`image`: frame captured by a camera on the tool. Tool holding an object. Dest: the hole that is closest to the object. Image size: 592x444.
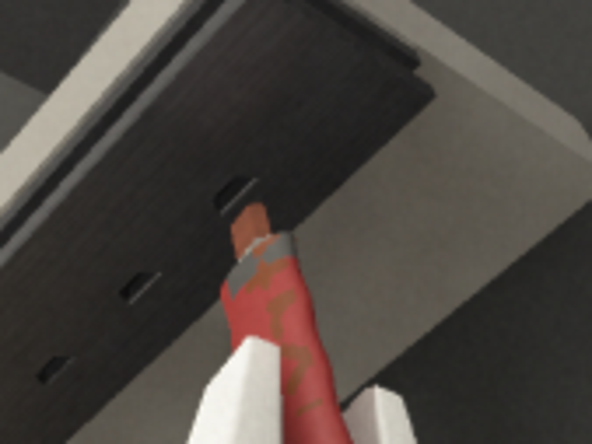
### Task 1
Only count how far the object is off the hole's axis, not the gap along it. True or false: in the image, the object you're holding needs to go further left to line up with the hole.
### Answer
True
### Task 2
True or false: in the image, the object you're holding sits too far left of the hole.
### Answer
False
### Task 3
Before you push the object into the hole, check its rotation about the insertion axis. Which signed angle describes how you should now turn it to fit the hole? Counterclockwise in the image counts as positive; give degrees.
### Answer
-10°
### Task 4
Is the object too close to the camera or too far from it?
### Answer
Too close
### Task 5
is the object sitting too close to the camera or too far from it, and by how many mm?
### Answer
too close to the camera, 3.4 mm
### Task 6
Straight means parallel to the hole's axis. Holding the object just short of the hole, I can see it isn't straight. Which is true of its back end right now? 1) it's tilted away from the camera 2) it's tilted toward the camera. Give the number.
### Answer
1
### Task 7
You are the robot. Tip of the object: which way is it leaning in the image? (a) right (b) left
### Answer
b
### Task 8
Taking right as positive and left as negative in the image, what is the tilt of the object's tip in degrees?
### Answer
-5°
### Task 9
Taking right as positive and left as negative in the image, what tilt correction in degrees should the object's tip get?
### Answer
5°
